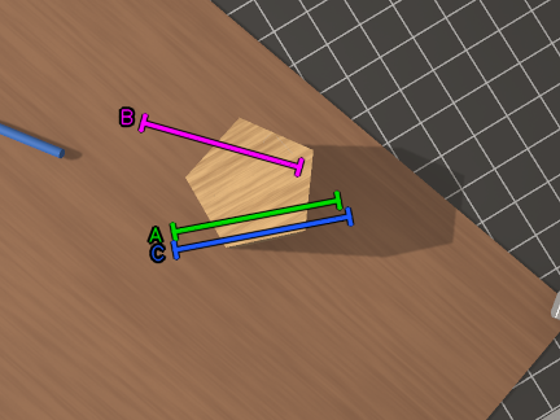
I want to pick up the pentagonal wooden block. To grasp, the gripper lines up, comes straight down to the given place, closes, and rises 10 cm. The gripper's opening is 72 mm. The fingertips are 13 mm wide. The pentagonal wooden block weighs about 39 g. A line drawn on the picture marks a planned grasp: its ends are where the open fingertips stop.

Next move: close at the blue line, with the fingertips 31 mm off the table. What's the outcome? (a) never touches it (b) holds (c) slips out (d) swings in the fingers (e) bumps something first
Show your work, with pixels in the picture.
Open fingertips: (175, 249) and (349, 216)
Way in: clear.
The fingers overlap it by 7 mm from their tips.
Width at the pads: 36 mm
Once gripped, the pads press on it about 20° from head-on.
Weight: about 39 g
Center of mass: (253, 191), 19 mm horizontally from the middle of where it's gripped
The pads can hold that.
Answer: b
